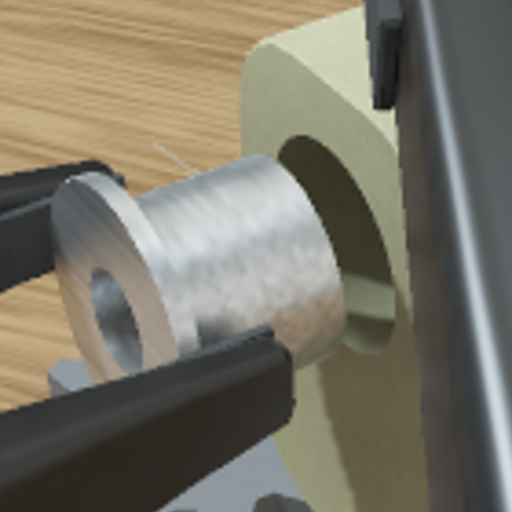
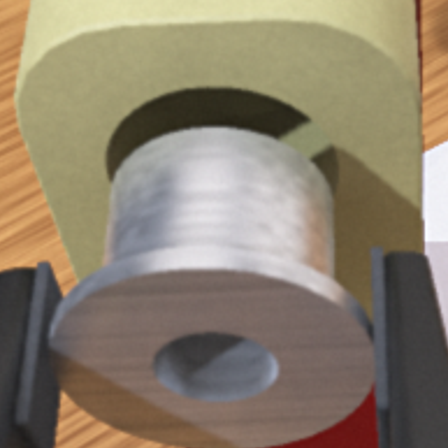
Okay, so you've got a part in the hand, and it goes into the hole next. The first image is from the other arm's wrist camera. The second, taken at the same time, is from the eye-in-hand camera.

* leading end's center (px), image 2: (223, 206)
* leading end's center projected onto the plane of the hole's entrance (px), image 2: (225, 165)
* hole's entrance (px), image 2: (223, 172)
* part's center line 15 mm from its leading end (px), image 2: (216, 344)
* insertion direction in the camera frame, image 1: [0.87, -0.29, 0.40]
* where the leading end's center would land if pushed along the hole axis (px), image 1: (333, 238)
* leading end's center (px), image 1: (287, 256)
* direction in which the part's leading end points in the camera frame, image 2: [-0.05, -0.83, 0.55]
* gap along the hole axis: 4.9 mm

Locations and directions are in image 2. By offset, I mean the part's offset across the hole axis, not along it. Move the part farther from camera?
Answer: Yes
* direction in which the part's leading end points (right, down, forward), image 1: [0.87, -0.29, 0.40]
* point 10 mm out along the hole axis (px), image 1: (237, 281)
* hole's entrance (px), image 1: (332, 245)
